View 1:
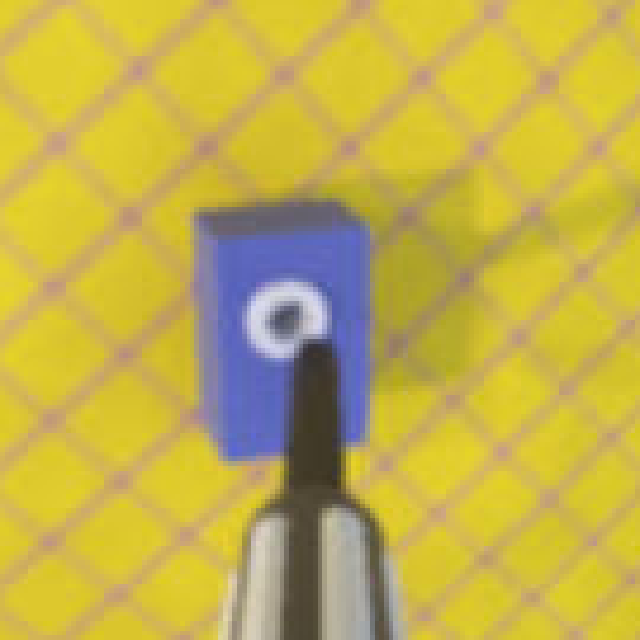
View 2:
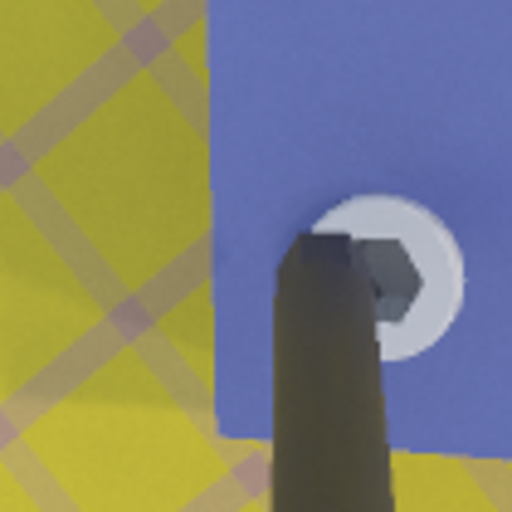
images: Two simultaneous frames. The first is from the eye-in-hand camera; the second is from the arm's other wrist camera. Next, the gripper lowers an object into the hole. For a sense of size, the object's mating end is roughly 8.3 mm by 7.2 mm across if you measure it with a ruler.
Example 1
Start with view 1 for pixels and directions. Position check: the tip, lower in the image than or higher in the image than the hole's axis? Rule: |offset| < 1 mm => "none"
lower

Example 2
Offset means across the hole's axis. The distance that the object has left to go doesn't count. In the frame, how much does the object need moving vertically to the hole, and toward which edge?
3.0 mm, toward the top edge

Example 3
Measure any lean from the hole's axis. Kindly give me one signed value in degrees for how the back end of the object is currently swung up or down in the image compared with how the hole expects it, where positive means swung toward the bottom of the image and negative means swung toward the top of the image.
-4.9°

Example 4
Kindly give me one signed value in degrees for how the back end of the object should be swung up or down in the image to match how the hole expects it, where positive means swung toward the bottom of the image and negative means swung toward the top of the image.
+4.9°

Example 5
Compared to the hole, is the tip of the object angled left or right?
Right.

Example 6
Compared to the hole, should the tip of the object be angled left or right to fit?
Left.
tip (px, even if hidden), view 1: (315, 354)
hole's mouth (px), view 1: (289, 321)
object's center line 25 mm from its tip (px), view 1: (315, 403)
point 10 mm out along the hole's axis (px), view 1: (305, 341)
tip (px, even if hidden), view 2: (323, 270)
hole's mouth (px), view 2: (376, 280)
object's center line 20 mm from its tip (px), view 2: (326, 351)
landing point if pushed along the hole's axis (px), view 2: (354, 246)
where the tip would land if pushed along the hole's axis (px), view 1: (299, 335)

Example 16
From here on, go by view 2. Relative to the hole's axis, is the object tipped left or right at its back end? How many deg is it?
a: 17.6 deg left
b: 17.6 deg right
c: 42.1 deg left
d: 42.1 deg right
b

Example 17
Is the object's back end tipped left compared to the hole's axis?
no
